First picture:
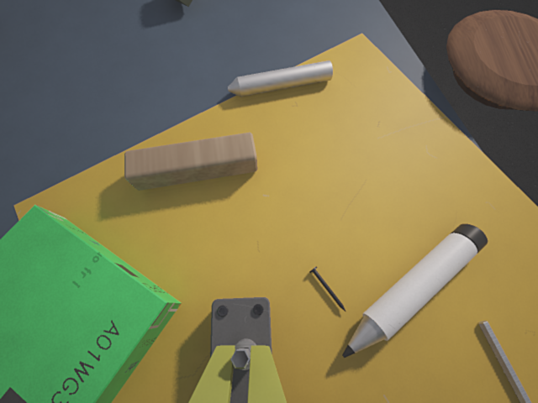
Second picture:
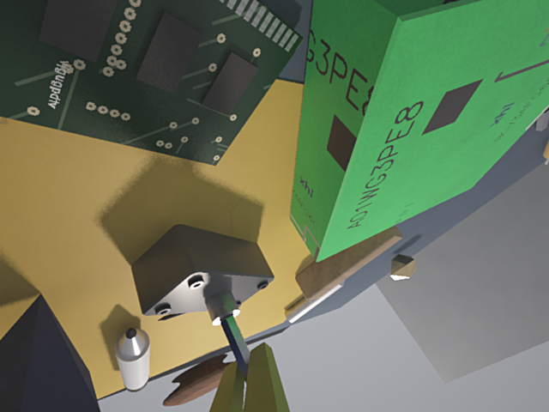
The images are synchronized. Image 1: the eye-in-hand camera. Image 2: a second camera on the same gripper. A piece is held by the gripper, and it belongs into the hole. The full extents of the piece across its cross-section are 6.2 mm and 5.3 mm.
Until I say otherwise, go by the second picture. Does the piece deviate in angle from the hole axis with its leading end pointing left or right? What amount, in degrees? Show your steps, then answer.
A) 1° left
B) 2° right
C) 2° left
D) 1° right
Leading end at [226, 318]
10 mm back along its center line: [238, 344]
If it were straight, that would be at [236, 344]
The difference has a component of 1.2 px right
At about 2.88 px/mm, that's 1.2 / 2.88 = 0.4 mm
Its back end leans asin(0.4 / 10) = 2° that way, so its leading end points left
=> C
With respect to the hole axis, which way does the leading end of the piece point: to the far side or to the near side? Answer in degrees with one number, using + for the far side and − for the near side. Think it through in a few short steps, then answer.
If it were straight, the piece would be seen about 75° from end-on
It's seen about 81° from end-on
Its back end leans 81 - 75 = 6° to the far side, so its leading end points to the near side
=> -6
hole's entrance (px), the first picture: [244, 355]
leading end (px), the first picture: [244, 355]
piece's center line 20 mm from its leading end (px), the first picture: [242, 357]
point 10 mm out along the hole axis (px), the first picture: [242, 359]
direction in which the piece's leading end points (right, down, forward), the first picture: [-0.02, 0.44, 0.90]
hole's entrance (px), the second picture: [226, 317]
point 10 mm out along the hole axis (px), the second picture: [236, 343]
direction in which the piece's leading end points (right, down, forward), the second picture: [-0.47, -0.79, 0.39]
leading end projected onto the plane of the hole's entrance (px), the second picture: [226, 317]
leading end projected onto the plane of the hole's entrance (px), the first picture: [244, 355]
